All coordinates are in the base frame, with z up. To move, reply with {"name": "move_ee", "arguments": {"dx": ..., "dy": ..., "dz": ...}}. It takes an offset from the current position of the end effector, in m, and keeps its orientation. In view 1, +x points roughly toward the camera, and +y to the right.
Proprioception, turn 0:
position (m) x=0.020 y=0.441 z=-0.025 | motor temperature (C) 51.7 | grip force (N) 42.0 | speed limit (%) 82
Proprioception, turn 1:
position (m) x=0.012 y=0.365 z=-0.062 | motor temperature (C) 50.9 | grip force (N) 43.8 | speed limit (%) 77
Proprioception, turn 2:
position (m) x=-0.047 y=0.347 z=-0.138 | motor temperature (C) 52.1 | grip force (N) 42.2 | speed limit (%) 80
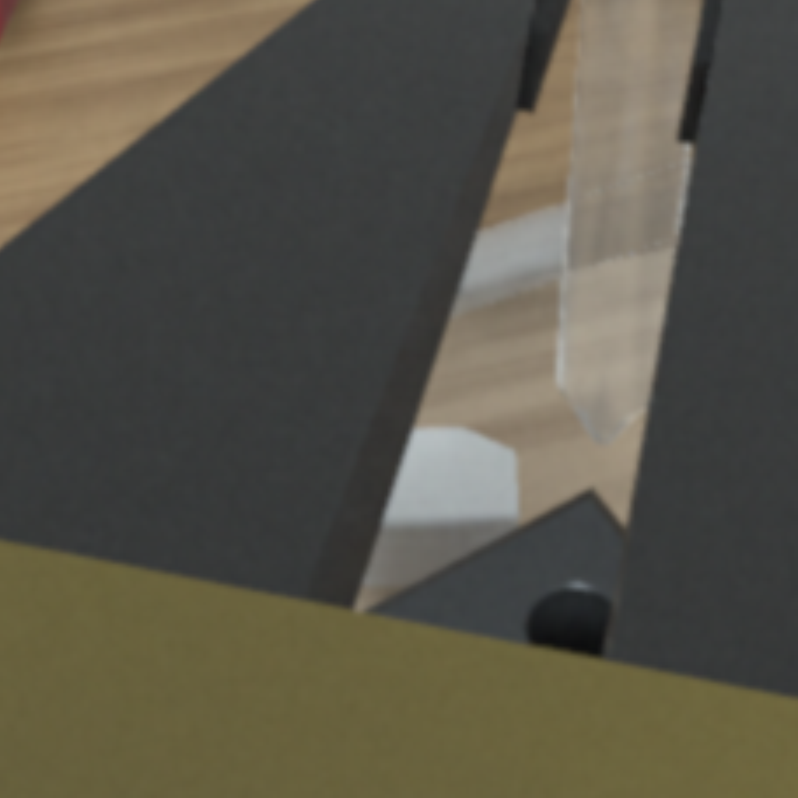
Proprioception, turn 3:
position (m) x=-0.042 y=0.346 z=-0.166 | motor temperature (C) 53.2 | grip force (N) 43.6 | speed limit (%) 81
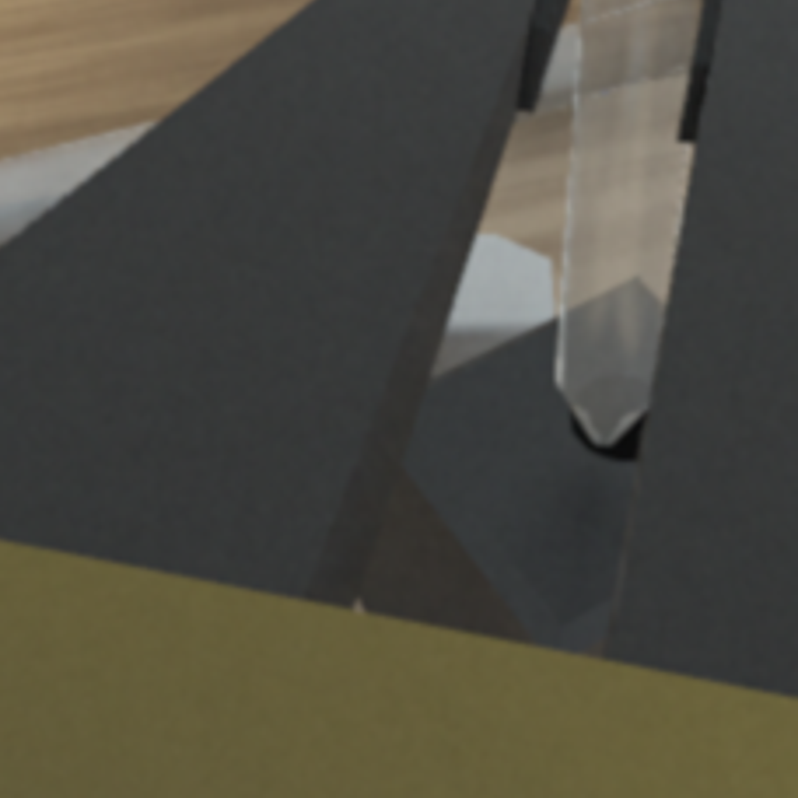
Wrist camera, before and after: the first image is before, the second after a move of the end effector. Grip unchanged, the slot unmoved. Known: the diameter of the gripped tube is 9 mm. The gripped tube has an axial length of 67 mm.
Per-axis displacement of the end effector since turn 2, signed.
x=0.005 y=-0.001 z=-0.028
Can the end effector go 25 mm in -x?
{"name": "move_ee", "arguments": {"dx": -0.025, "dy": 0.000, "dz": 0.000}}
